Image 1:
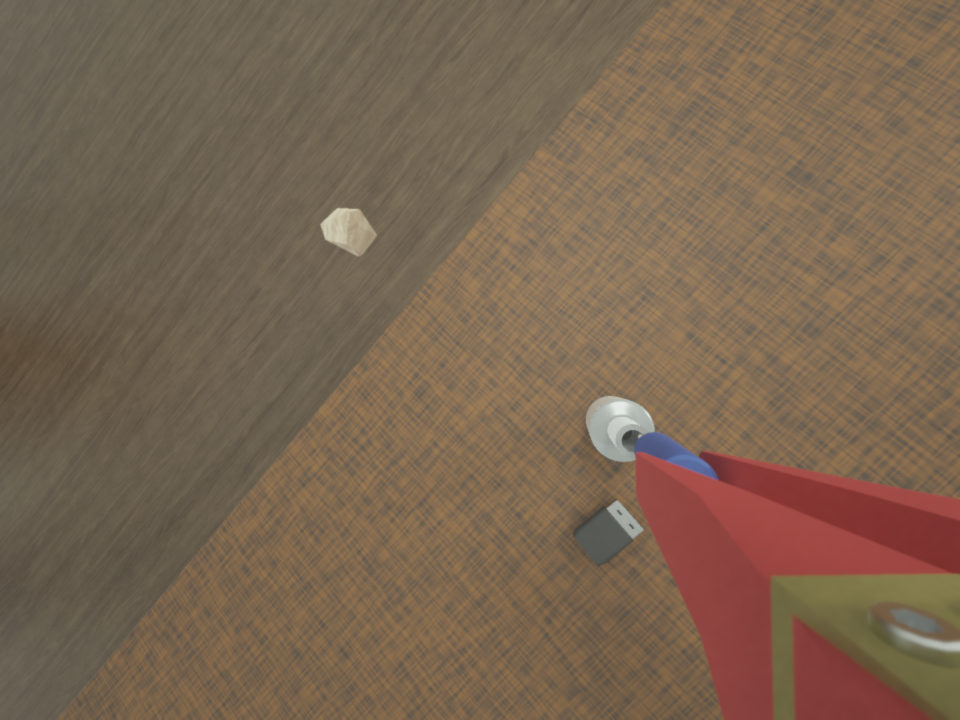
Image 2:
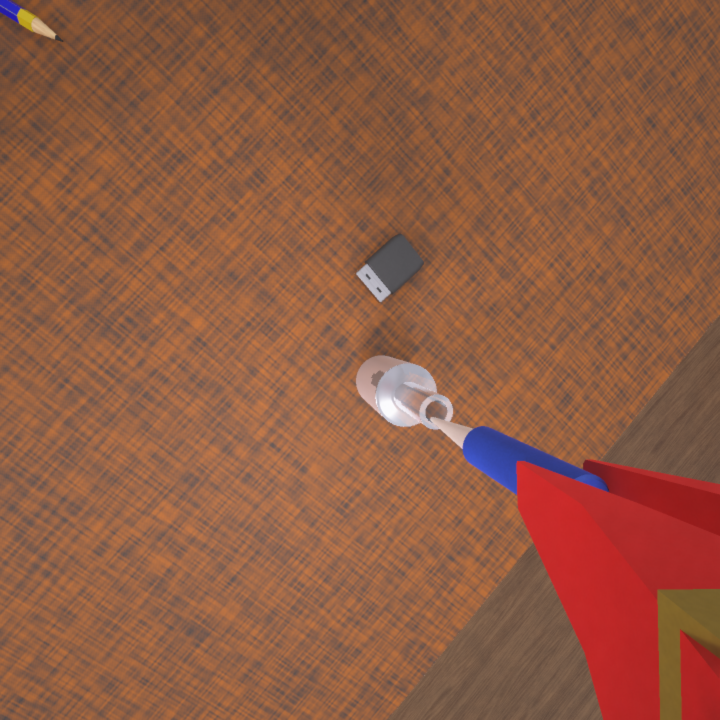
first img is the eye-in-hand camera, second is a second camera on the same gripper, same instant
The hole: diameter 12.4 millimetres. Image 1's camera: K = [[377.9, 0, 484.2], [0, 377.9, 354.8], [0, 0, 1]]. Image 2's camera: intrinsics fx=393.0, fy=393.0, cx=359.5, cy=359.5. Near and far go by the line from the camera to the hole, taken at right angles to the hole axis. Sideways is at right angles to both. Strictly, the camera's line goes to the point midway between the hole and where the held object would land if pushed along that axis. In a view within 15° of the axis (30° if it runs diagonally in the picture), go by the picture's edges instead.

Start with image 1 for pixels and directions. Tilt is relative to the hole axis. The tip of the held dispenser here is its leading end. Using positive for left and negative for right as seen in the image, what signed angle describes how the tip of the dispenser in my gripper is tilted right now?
-3°

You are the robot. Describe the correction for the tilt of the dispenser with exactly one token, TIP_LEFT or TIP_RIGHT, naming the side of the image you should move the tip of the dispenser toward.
TIP_LEFT

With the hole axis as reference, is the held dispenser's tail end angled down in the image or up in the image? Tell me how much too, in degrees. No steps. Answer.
0 deg

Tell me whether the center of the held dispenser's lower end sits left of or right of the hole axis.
right

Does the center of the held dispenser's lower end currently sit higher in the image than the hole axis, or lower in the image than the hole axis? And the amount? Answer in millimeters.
3.0 mm higher

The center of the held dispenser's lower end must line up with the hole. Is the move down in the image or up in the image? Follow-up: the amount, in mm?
3.0 mm down

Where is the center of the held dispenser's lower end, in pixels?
(640, 436)

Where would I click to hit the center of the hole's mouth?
(633, 441)

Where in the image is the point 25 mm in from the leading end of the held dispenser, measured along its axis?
(647, 443)

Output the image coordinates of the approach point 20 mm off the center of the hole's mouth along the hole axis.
(639, 447)

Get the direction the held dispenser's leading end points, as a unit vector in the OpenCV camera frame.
[0.27, 0.07, 0.96]

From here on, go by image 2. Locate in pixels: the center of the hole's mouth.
(436, 412)

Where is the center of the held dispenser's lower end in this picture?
(432, 419)

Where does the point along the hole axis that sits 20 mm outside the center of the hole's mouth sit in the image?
(452, 420)

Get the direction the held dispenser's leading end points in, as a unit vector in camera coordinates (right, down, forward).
[-0.23, -0.08, 0.97]

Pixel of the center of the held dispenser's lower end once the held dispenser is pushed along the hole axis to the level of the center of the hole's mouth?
(430, 417)

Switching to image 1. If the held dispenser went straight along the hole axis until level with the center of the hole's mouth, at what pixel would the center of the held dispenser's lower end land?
(639, 436)

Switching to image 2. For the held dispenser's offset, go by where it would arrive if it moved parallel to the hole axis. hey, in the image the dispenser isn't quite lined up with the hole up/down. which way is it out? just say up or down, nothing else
down

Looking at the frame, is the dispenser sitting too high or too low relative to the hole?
Too low

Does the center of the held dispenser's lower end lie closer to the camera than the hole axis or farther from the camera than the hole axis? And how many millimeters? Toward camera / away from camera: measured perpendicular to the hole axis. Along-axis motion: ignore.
1.2 mm closer

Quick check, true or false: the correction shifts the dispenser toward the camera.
False
